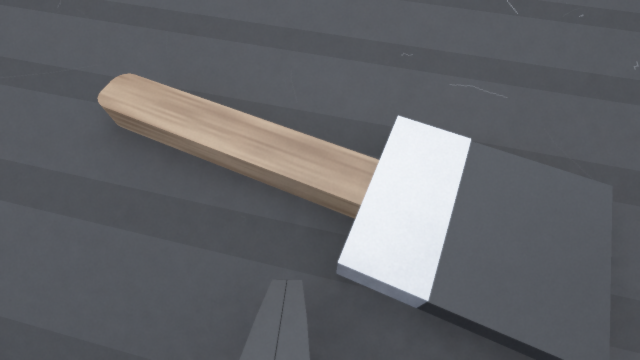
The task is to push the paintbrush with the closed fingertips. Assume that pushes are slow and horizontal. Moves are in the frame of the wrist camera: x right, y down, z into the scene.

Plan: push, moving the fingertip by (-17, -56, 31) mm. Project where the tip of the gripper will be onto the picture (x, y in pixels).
(249, 115)

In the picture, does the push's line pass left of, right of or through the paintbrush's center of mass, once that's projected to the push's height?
Left of it

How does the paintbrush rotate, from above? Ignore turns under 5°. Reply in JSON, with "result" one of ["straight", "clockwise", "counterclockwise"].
{"result": "clockwise"}

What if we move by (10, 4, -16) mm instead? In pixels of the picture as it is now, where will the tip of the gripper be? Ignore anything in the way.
(322, 332)

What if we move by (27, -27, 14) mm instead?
(375, 196)
